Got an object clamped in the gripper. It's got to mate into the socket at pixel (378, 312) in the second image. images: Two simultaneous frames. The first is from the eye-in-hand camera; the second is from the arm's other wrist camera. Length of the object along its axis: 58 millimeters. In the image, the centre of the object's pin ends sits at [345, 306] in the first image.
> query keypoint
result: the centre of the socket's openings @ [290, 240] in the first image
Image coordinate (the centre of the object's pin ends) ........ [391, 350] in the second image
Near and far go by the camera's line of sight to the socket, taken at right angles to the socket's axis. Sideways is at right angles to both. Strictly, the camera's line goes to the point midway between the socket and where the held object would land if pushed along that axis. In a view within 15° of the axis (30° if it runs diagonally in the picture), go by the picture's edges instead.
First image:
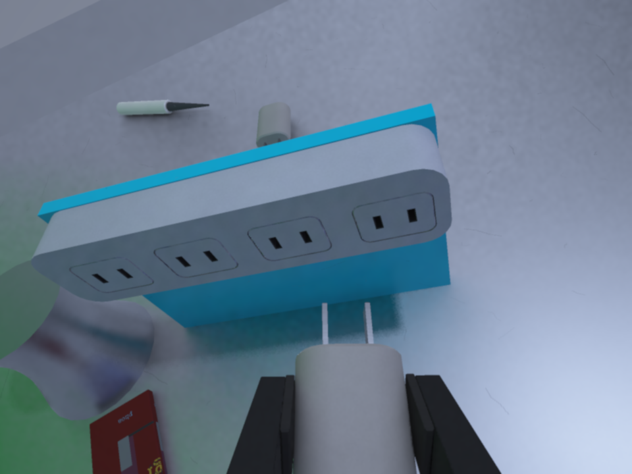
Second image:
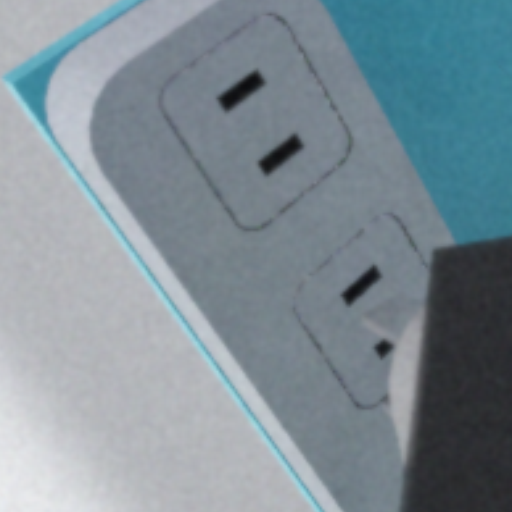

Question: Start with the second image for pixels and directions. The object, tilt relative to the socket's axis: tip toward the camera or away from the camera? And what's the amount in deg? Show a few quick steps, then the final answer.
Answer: Tip at [391, 350]
10 mm back along its center line: [437, 380]
If it were straight, that would be at [436, 380]
The difference has a component of 1.5 px away from the camera
At about 6.27 px/mm, that's 1.5 / 6.27 = 0.2 mm
Its back end leans asin(0.2 / 10) = 1° that way, so its tip points toward the camera
=> Toward, 1°

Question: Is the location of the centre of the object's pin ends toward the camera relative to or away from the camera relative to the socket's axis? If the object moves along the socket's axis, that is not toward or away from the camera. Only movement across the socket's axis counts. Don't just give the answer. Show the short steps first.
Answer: The second image: tip at [391, 350], socket at [378, 312]
The first image: tip at [345, 306], socket at [290, 240]
Let g be the gap along the axis, d the offset away from the second image's camera, and s the offset downward in the second image
s ≈ 3.5 mm
In the second image it looks 4.0 mm out along the axis: 0.61 g + 0.79 d - 0.01 s = 4.0
In the first image it looks 17.0 mm across the axis (right is positive): -0.76 d - 0.65 s = 17.0
Solving: g = 39.5 mm, d = -25.4 mm
=> Toward

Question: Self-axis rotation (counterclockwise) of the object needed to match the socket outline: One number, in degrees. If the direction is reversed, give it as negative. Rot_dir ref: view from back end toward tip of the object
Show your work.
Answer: Across its tip, its midline runs from [370, 362] to [411, 338]
Matched to the socket, that would run from [373, 368] to [409, 333]
So it's rolled about 16° clockwise
=> 16
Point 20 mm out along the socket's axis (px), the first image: [289, 284]
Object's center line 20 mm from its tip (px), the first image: [349, 372]
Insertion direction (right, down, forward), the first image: [-0.02, -0.79, 0.61]
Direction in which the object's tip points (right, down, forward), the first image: [-0.01, -0.80, 0.60]
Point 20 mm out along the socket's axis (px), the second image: [445, 354]
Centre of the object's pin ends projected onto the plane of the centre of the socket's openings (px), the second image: [259, 262]
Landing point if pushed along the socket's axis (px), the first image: [338, 209]
